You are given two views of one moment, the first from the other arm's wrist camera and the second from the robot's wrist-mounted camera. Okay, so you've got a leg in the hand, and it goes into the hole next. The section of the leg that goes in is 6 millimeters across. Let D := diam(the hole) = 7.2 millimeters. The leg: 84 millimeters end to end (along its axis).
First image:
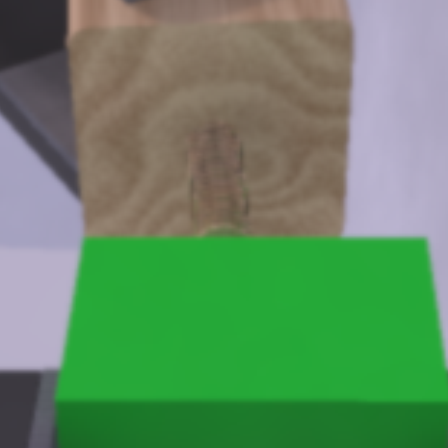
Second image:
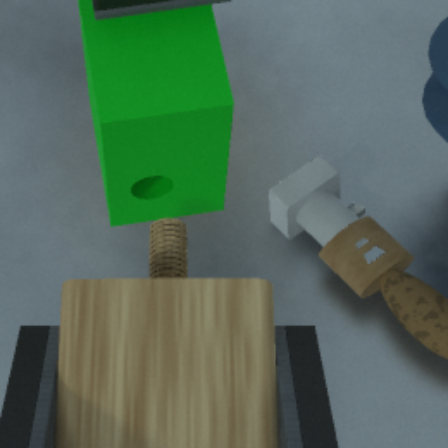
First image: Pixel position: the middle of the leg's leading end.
(223, 249)

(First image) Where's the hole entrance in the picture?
(304, 307)

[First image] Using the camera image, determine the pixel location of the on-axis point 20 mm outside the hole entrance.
(300, 205)

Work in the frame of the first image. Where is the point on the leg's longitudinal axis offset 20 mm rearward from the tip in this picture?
(212, 130)

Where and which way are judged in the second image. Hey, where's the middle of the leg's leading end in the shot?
(168, 227)

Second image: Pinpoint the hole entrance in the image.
(152, 187)

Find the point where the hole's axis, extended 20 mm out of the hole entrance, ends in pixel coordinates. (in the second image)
(172, 294)

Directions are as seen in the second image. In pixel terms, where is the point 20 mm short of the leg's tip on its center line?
(167, 342)

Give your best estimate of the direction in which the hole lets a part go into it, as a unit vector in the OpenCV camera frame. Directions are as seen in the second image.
[-0.16, -0.92, 0.36]

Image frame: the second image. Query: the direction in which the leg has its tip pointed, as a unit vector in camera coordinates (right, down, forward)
[0.01, -0.90, 0.43]

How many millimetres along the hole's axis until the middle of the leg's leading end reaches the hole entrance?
12 mm

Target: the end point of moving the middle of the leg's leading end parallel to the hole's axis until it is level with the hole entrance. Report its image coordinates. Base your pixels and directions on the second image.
(155, 161)

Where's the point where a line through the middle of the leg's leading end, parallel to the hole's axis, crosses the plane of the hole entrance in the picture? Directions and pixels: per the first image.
(220, 313)

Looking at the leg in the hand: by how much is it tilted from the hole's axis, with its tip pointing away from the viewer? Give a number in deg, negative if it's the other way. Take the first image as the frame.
+10

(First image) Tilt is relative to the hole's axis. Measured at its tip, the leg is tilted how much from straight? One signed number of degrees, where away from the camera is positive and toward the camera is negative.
+10°

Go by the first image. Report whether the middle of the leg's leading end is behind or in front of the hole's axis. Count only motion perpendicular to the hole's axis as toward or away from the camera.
Behind

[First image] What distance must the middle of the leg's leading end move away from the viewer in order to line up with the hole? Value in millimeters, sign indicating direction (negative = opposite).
-1

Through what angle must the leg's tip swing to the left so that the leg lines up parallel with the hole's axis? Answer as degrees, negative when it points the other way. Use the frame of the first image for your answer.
+4

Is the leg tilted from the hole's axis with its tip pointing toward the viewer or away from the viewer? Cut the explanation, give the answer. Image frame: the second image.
Away

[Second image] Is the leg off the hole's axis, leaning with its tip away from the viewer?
Yes
